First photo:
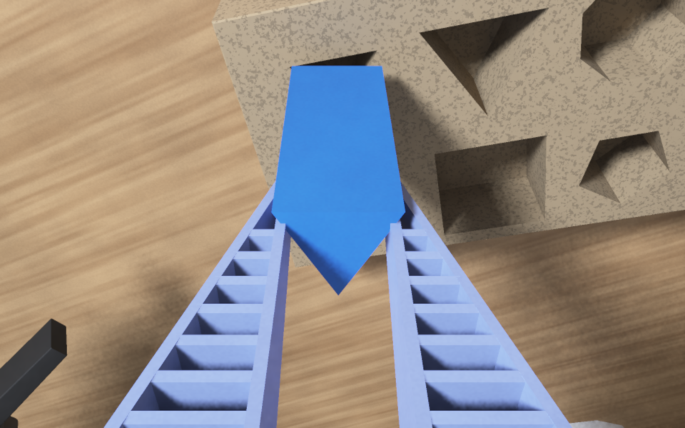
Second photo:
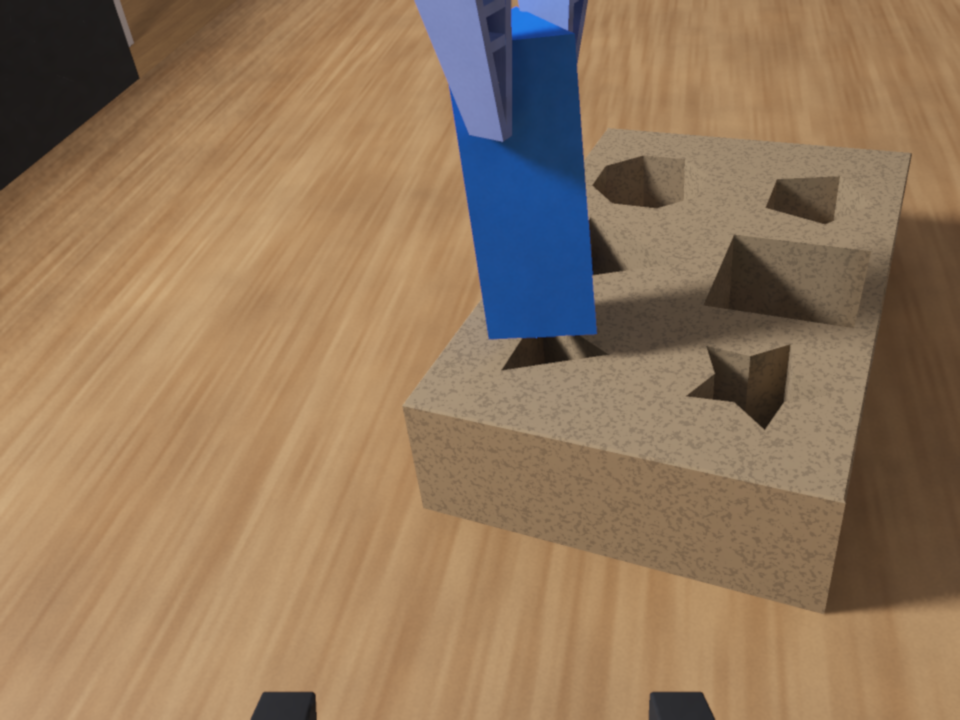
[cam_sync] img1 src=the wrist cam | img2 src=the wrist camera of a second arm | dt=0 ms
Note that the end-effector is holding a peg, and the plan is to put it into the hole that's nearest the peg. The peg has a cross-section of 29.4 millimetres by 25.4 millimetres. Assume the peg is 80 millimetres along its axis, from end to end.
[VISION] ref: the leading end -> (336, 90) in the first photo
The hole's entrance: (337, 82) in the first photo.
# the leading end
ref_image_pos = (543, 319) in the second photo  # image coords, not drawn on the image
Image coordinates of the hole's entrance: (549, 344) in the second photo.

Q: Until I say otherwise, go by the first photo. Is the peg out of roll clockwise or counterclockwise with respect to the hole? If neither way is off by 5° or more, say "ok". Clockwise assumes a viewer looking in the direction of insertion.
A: clockwise
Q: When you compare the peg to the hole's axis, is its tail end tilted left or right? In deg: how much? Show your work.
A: Leading end at (336, 90)
50 mm back along its center line: (337, 170)
If it were straight, that would be at (336, 176)
The difference has a component of 1.0 px right
At about 3.72 px/mm, that's 1.0 / 3.72 = 0.3 mm
Its tail end leans asin(0.3 / 50) = 0° that way
=> 0°
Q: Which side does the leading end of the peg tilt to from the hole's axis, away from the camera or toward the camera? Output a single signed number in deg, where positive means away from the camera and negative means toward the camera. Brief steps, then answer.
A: If it were straight, the peg would be seen about 27° from end-on
It's seen about 25° from end-on
Its tail end leans 27 - 25 = 2° toward the camera, so its leading end points away from the camera
=> +2
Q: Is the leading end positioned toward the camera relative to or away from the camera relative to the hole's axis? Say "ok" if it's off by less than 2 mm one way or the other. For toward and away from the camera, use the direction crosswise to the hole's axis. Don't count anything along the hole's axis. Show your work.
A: The first photo: leading end at (336, 90), hole at (337, 82)
The second photo: leading end at (543, 319), hole at (549, 344)
Let g be the gap along the axis, d the offset away from the first photo's camera, and s the offset to the right in the first photo
s ≈ -0.3 mm
In the first photo it looks 2.6 mm out along the axis: 0.45 g + 0.9 d = 2.6
In the second photo it looks 7.0 mm out along the axis: 0.8 g - 0.34 d + 0.49 s = 7.0
Solving: g = 8.4 mm, d = -1.3 mm
=> ok
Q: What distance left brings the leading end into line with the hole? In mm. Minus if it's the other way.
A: -0.3
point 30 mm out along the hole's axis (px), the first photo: (337, 126)
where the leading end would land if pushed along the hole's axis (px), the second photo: (545, 343)
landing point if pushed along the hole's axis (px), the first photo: (336, 78)
